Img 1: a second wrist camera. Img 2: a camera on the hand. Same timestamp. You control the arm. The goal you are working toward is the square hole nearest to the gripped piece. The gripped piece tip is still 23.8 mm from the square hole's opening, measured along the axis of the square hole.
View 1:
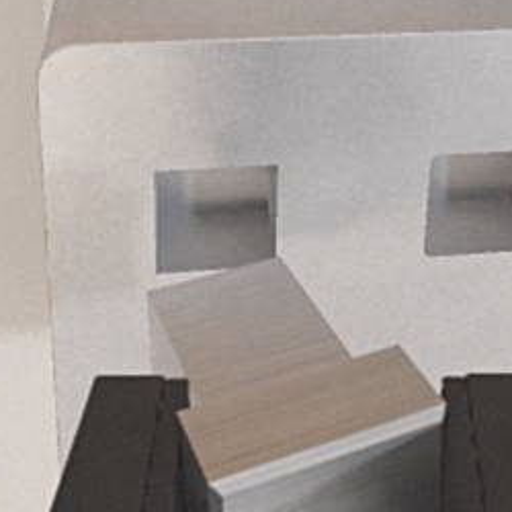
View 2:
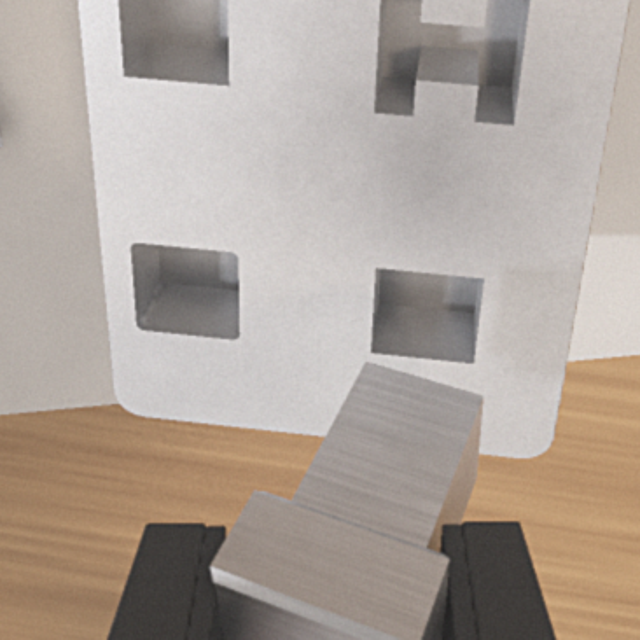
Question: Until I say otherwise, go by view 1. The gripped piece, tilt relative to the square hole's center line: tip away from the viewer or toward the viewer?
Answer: away

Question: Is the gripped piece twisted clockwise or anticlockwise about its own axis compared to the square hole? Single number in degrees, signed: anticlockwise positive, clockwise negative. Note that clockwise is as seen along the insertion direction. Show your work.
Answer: Across its tip, its midline runs from [153, 349] to [276, 314]
Matched to the square hole, that would run from [153, 348] to [276, 316]
So it's rolled about 1° anticlockwise
Final answer: +1

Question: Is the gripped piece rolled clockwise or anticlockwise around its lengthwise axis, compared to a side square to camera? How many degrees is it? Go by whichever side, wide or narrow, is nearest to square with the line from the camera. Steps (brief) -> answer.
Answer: Across its tip, its midline runs from [153, 349] to [276, 314]
Square to the camera, that would run from [159, 369] to [272, 295]
So it's rolled about 21° clockwise
Final answer: clockwise, 21°

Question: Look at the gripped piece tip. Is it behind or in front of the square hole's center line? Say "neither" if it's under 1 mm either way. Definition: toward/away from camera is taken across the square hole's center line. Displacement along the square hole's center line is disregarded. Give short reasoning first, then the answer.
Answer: View 1: tip at [216, 331], square hole at [216, 219]
View 2: tip at [423, 417], square hole at [425, 317]
Let g be the gap along the axis, d the offset away from view 1's camera, and s the offset to the right in view 1
s ≈ -0.9 mm
In view 1 it looks 14.0 mm out along the axis: 0.59 g + 0.81 d = 14.0
In view 2 it looks 14.6 mm out along the axis: 0.61 g - 0.79 d + 0.04 s = 14.6
Solving: g = 23.9 mm, d = -0.1 mm
Final answer: neither

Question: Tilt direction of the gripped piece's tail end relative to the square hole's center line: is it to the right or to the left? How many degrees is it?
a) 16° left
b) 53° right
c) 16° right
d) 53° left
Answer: c

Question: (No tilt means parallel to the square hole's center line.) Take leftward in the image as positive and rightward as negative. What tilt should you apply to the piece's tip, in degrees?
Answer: -16°
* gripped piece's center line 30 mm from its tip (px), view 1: [302, 489]
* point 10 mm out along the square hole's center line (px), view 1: [219, 263]
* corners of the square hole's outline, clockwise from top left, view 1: [153, 171], [278, 164], [275, 266], [155, 274]
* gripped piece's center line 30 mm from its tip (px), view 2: [343, 599]
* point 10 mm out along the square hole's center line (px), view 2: [422, 355]
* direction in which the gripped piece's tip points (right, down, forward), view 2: [0.36, -0.50, 0.79]
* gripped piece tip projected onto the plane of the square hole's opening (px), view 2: [431, 317]
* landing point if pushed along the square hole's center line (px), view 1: [210, 220]

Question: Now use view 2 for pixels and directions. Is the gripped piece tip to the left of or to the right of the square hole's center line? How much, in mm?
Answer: right, 0.9 mm

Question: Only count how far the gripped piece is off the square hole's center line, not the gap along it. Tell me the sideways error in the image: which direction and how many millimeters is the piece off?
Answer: Right, 0.9 mm

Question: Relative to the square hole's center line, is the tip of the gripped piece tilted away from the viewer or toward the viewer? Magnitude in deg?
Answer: toward, 7°

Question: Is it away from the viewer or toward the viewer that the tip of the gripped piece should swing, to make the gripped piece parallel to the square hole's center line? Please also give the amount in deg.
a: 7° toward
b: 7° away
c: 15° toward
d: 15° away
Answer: b
